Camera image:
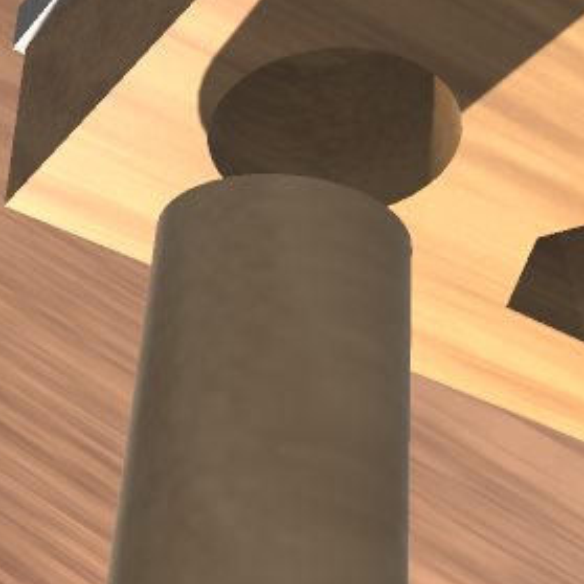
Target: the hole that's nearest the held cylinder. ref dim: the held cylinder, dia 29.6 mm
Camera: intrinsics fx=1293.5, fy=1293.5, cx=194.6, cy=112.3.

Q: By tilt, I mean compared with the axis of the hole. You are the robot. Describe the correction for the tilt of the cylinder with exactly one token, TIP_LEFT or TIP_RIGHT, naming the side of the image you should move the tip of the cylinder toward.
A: TIP_LEFT

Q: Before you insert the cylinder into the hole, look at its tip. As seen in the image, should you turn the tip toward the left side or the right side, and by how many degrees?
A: The left side, 7 degrees

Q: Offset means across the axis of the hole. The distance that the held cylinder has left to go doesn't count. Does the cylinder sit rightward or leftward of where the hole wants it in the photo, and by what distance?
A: Leftward, 7 mm

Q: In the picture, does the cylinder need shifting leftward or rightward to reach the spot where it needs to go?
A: It needs shifting rightward.

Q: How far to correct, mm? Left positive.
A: -7 mm

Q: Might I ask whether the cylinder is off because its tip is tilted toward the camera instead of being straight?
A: Yes

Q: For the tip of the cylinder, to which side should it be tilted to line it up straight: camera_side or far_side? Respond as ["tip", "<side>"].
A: ["tip", "far_side"]
